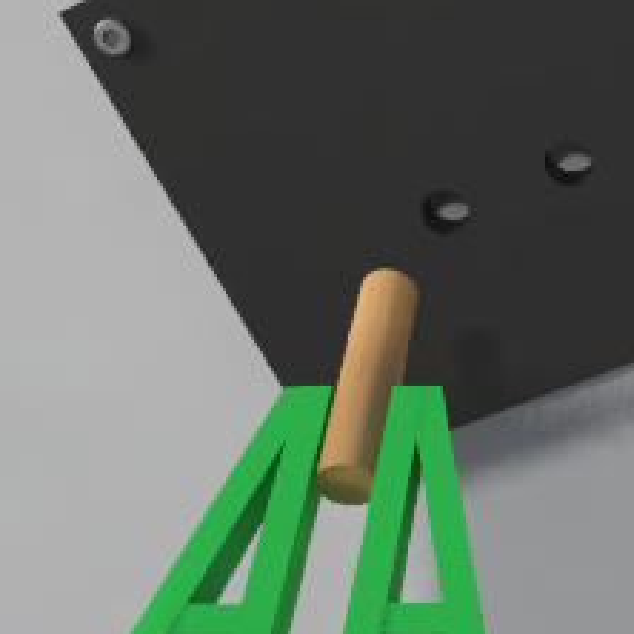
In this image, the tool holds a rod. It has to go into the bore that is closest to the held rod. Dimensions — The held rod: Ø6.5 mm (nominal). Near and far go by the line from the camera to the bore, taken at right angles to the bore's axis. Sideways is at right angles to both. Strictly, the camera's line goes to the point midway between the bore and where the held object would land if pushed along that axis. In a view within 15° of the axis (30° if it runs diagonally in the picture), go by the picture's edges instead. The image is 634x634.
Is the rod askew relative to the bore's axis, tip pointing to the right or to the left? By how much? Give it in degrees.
9° left

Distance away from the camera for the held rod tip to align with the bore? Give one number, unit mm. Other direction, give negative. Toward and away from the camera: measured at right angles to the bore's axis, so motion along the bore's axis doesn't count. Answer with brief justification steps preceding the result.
Tip at (389, 291), bore at (444, 213)
Gap along the axis ≈ 40.5 mm
Pushed straight in, it lands at (443, 180)
Its miss has a component of 29.2 px nearer to the camera
Scale that way ≈ 6.55 px/mm
Offset = 29.2 / 6.55 = 4.5 mm
=> 4.5

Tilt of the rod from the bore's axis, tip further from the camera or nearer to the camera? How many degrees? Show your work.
Tip at (389, 291)
20 mm back along its center line: (362, 418)
If it were straight, that would be at (353, 366)
The difference has a component of 49.1 px further from the camera
At about 8.41 px/mm, that's 49.1 / 8.41 = 5.8 mm
Its tail end leans asin(5.8 / 20) = 17° that way, so its tip points nearer to the camera
=> 17° nearer

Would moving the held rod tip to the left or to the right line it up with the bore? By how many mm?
2.1 mm right
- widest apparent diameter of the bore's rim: 48 px
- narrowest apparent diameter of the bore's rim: 44 px
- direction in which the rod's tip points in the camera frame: [0.00, -0.71, 0.71]
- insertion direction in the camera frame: [0.00, -0.43, 0.90]
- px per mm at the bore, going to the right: 7.1
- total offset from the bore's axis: 4.9 mm
